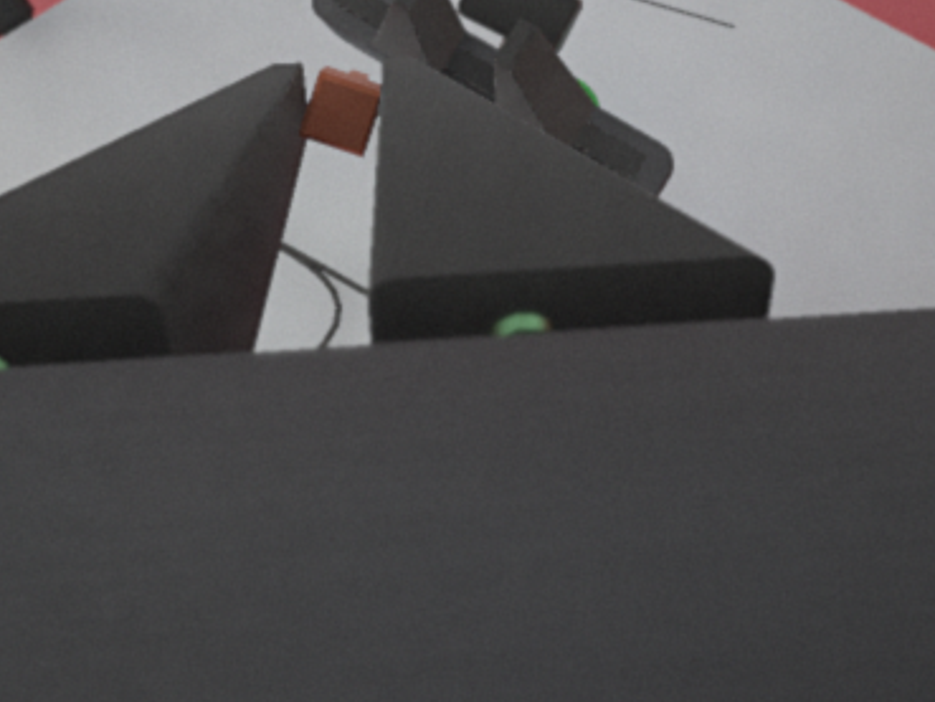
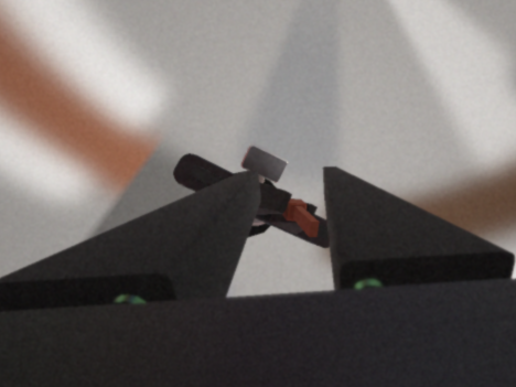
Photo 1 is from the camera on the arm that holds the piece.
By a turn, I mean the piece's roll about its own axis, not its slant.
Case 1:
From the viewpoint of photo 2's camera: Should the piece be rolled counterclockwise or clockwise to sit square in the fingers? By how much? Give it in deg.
Clockwise, 22 degrees
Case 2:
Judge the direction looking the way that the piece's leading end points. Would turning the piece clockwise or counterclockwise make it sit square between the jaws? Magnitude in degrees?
Counterclockwise, 22 degrees
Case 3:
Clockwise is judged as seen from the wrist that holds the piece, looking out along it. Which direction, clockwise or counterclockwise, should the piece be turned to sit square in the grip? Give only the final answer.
Counterclockwise
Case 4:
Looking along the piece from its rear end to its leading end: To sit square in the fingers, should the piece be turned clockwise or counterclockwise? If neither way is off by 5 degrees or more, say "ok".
Counterclockwise
